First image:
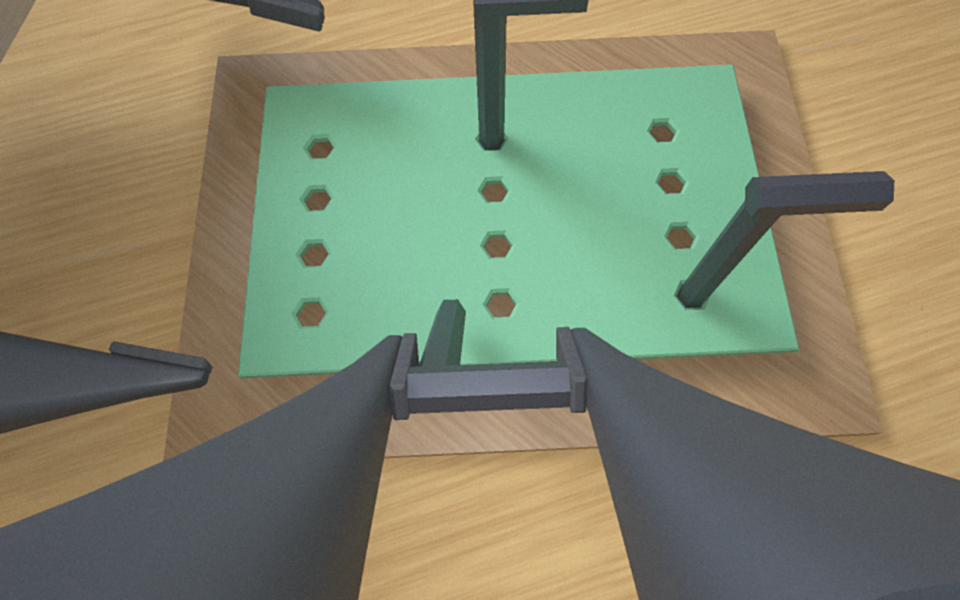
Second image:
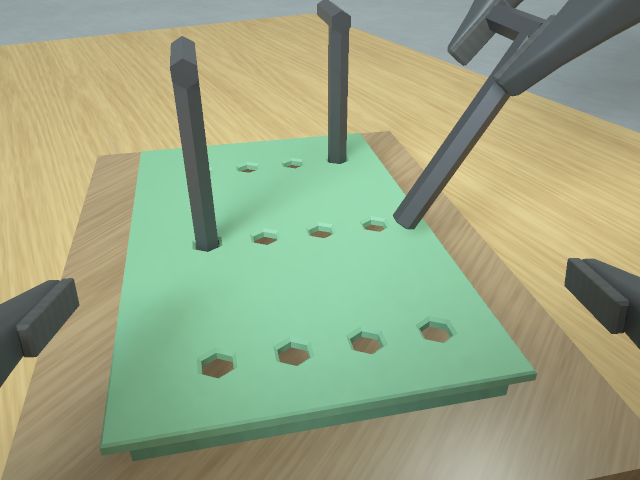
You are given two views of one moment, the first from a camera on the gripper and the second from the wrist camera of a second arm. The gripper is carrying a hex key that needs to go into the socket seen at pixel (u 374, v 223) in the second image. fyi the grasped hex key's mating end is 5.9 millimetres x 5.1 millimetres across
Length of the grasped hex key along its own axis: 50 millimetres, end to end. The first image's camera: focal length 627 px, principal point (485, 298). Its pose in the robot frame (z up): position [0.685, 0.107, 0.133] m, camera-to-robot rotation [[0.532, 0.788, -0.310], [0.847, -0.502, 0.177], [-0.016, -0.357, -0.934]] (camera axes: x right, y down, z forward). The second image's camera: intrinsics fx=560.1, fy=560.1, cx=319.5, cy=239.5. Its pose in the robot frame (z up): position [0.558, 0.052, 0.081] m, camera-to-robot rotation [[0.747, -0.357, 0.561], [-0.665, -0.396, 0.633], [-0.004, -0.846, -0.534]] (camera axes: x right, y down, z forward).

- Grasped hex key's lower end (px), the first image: (451, 311)
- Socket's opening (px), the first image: (501, 303)
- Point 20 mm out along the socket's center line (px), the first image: (502, 264)
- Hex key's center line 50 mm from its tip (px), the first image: (432, 395)
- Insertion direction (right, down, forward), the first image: [0.02, 0.36, 0.93]
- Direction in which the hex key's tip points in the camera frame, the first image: [-0.01, -0.18, 0.98]
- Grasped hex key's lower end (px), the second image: (402, 223)
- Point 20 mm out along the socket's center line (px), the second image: (379, 148)
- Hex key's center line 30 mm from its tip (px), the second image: (482, 110)
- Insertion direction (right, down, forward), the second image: [0.00, 0.85, 0.53]
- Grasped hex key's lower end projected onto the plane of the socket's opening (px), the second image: (400, 243)
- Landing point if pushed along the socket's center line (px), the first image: (453, 320)
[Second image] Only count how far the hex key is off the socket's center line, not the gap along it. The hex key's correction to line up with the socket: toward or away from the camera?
Away
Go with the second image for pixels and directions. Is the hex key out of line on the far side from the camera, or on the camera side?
On the camera side, 8.4 mm.
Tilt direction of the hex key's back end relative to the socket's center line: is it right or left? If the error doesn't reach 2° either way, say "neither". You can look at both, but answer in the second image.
Right
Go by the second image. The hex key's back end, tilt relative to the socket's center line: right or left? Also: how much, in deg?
Right, 29°
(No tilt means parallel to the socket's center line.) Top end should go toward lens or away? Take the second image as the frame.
toward
